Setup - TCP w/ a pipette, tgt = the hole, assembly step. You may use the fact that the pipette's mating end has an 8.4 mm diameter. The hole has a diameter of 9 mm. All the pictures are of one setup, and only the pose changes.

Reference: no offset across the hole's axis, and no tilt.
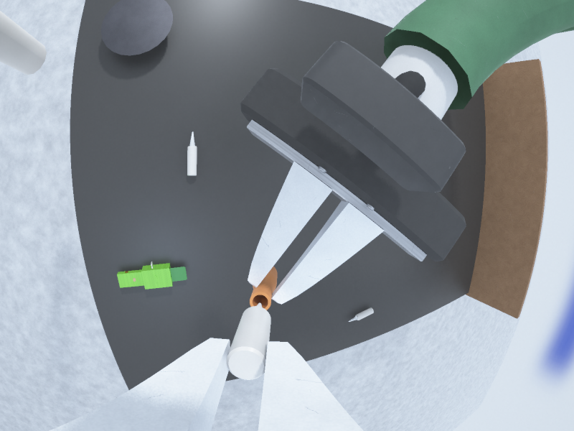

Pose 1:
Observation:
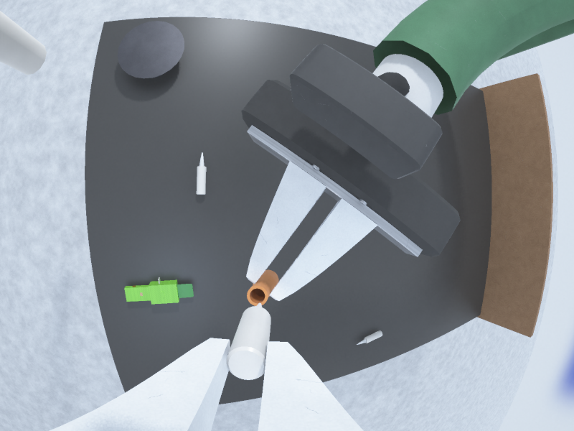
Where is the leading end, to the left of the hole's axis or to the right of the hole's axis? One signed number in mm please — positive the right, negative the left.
+2.3
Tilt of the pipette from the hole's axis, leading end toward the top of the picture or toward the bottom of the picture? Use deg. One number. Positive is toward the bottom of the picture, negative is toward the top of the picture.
-7
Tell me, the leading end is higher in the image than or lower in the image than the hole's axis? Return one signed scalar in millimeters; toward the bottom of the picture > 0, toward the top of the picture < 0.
+3.5
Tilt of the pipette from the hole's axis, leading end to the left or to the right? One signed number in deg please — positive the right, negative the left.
-2
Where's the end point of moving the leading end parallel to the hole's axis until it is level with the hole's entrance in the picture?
(261, 301)

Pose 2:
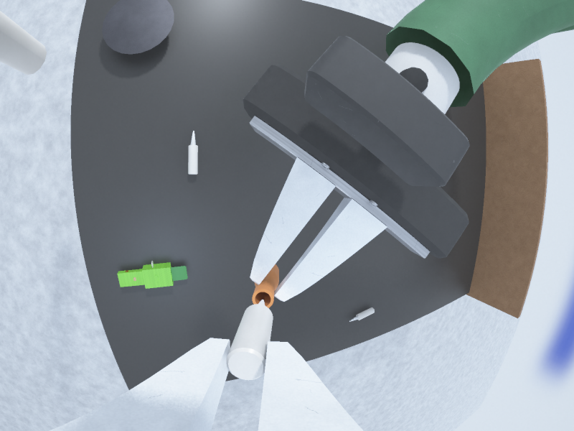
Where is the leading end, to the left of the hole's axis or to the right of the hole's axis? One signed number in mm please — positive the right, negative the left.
0.0
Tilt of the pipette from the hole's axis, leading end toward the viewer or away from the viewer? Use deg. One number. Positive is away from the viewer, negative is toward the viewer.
-3
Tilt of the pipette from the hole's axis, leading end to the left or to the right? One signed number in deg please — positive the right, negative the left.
+1
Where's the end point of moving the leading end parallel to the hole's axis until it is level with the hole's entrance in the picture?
(262, 299)

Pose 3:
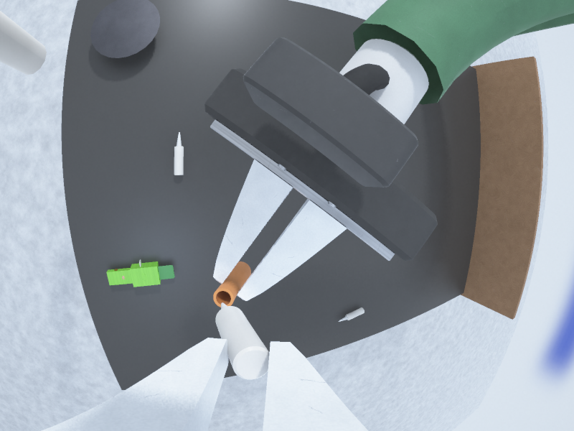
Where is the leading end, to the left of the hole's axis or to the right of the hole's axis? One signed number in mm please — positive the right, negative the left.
+1.3
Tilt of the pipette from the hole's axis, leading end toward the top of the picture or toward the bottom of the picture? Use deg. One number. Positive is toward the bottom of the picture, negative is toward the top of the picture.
-1
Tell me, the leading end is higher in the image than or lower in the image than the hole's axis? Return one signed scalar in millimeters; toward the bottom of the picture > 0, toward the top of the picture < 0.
+0.6
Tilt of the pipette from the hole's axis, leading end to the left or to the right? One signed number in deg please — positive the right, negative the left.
-21
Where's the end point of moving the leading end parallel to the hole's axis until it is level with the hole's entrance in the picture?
(225, 299)

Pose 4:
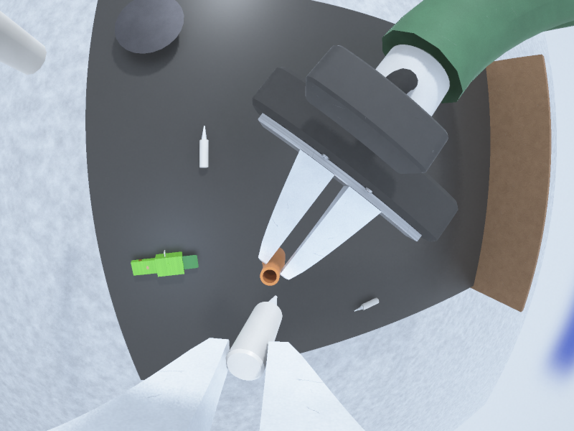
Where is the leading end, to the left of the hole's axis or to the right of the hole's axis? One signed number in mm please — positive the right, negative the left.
+6.0
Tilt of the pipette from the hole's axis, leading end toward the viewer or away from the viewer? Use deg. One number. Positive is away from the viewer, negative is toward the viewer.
-5
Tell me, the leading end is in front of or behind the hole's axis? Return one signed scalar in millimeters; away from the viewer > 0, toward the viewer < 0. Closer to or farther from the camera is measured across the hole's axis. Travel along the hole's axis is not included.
+4.3
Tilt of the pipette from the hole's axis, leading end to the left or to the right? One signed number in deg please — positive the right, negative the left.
+6
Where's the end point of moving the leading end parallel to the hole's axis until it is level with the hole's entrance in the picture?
(277, 284)

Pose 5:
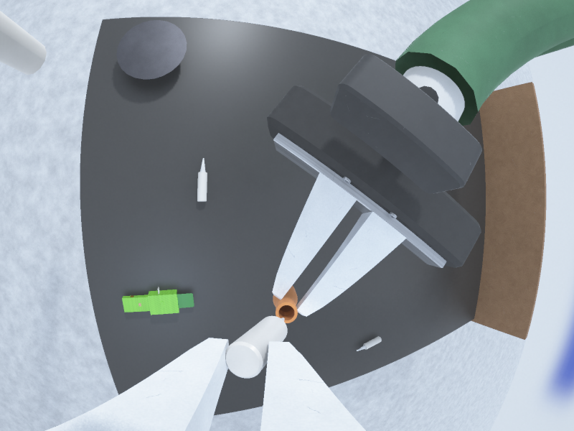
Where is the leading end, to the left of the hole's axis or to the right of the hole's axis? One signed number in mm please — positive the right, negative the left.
-2.0
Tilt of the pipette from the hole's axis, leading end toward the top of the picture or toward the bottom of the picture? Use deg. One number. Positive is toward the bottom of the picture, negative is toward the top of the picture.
+1
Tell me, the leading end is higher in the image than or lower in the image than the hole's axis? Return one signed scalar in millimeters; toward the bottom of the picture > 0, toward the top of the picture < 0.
+3.6
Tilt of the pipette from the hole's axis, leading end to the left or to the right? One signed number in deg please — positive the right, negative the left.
+13
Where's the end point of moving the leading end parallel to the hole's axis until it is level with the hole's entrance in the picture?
(283, 318)

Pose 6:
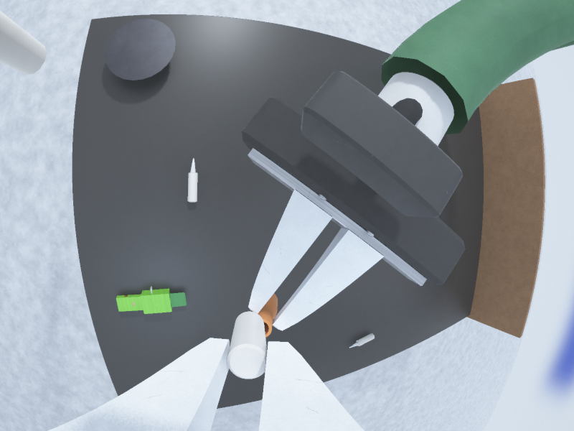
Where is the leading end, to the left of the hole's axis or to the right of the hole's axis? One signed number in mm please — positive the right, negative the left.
-8.5
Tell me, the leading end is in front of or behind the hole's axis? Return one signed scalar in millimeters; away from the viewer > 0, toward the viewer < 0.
-7.9
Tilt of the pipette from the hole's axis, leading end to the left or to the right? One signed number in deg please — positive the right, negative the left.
-5
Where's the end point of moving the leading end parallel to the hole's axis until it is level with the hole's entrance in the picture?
(250, 312)

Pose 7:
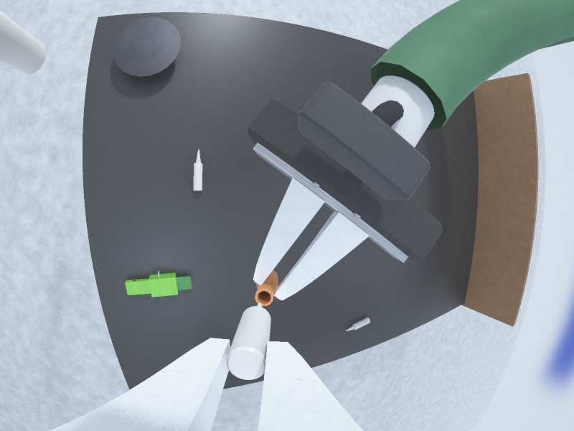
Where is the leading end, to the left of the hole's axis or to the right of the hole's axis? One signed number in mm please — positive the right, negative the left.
-0.7
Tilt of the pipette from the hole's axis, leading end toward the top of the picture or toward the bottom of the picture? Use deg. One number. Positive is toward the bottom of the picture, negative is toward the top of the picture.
-4
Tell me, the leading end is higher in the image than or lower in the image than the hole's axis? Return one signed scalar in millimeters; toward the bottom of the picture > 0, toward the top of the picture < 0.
-3.7
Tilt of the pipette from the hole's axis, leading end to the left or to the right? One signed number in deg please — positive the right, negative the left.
0
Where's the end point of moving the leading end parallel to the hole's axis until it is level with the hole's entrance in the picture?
(263, 292)
